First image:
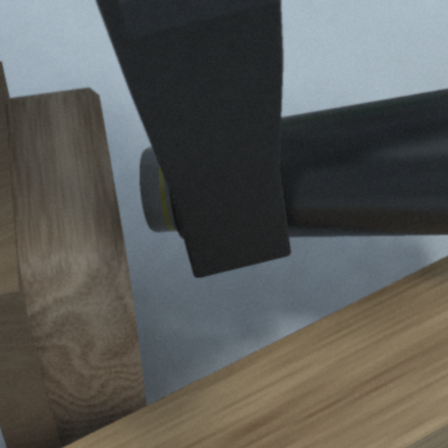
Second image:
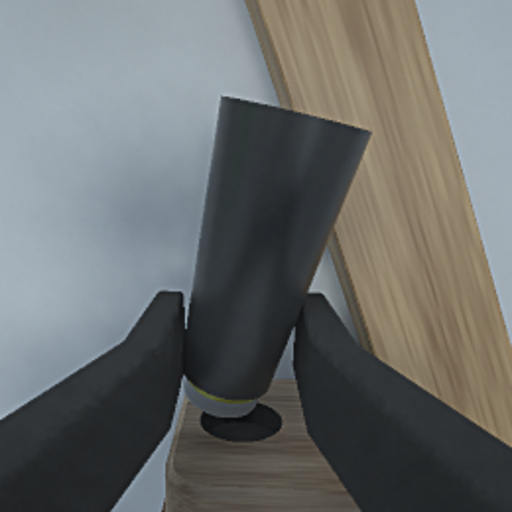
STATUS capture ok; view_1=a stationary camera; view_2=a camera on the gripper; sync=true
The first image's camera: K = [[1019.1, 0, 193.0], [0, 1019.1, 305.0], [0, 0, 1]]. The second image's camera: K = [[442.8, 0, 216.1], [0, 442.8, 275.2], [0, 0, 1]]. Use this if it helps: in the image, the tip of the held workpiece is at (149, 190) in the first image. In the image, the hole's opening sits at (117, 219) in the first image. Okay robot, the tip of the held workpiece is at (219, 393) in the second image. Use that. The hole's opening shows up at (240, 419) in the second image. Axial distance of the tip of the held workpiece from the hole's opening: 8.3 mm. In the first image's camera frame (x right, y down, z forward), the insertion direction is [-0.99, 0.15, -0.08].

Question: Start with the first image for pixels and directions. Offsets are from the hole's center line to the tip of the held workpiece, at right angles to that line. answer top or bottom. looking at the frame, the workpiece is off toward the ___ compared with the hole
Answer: top
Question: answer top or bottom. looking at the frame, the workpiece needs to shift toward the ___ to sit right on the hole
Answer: bottom
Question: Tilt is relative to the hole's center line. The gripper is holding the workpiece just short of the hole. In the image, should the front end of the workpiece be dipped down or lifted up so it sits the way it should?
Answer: down
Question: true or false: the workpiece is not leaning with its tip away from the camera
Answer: false
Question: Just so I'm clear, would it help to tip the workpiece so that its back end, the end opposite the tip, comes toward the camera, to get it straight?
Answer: No
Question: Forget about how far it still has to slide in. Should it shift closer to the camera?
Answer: Yes
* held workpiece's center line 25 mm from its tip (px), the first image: (257, 180)
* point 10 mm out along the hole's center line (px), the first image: (160, 213)
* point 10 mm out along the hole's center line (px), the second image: (241, 384)
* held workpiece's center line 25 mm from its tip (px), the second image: (242, 309)
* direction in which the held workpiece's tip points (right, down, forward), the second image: [-0.22, 0.91, 0.34]
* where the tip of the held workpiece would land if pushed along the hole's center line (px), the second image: (219, 422)
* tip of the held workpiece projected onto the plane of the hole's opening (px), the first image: (113, 195)
